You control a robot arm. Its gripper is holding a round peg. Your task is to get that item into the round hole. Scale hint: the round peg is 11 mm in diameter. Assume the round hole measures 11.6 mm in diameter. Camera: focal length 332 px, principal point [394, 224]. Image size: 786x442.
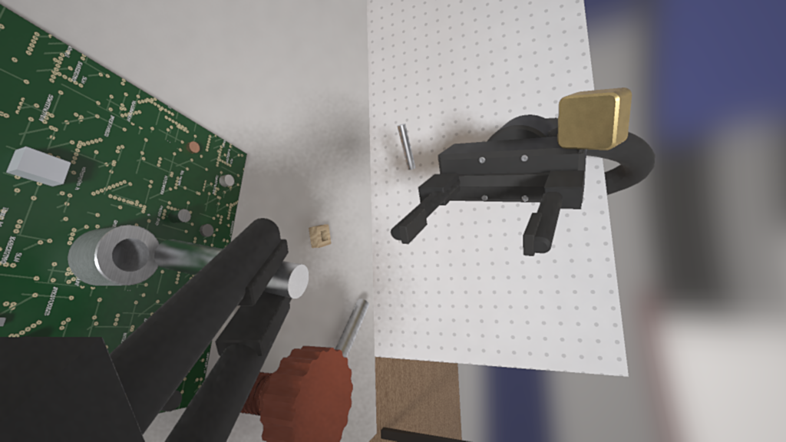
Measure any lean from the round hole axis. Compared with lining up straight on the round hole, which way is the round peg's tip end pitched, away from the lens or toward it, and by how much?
Toward the lens, 4°
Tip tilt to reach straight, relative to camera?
4° away from the camera.
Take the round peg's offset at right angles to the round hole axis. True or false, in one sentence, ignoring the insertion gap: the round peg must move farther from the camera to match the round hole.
False, it must not move farther from the camera.
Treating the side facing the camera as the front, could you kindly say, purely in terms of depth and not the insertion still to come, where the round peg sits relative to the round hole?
Behind it
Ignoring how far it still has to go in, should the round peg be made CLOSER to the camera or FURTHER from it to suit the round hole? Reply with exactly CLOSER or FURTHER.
CLOSER
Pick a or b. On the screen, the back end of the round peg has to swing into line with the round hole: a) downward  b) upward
b
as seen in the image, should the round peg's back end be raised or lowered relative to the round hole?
it should be raised.
